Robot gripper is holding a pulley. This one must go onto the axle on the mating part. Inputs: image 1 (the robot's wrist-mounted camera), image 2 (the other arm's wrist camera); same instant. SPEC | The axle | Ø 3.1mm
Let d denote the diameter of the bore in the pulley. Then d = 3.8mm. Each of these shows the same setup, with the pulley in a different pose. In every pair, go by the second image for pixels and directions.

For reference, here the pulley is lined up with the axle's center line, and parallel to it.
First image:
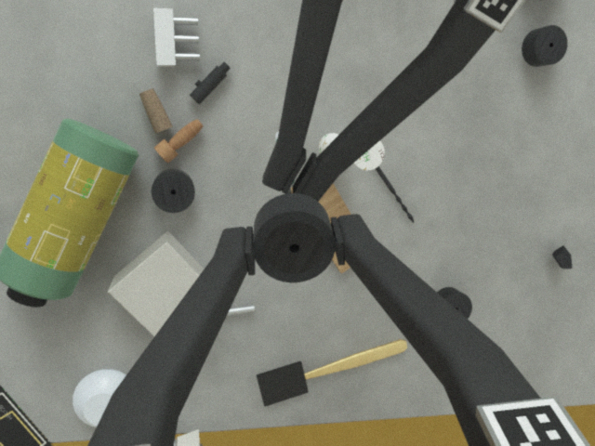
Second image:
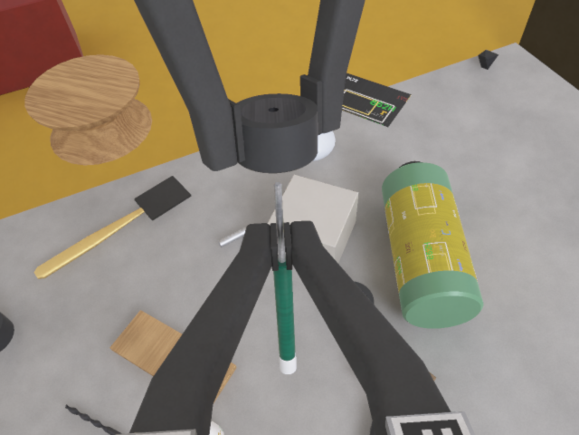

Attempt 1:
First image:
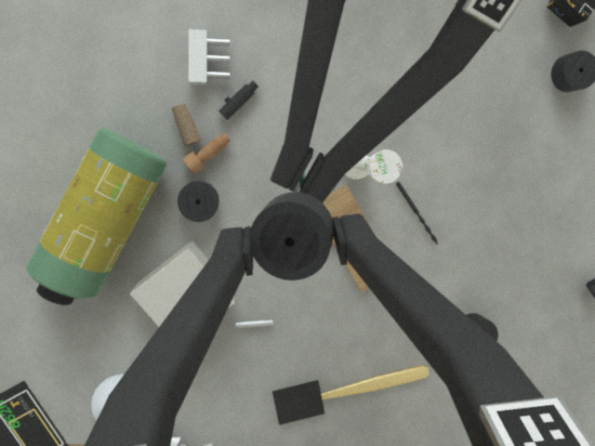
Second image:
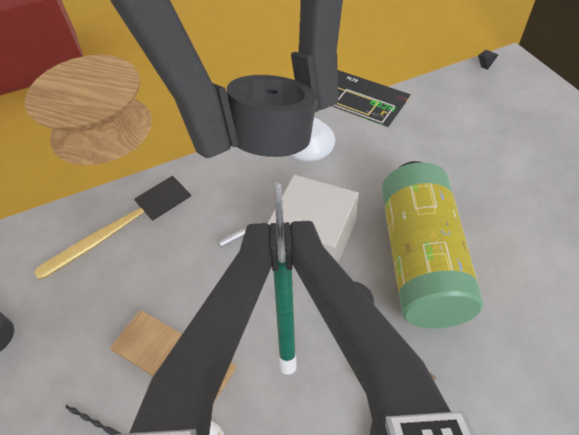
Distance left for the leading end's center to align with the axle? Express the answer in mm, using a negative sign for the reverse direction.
-3
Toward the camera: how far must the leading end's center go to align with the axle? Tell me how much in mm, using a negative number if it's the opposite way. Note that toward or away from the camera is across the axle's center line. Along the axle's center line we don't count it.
1
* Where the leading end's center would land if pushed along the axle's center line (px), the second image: [271, 182]
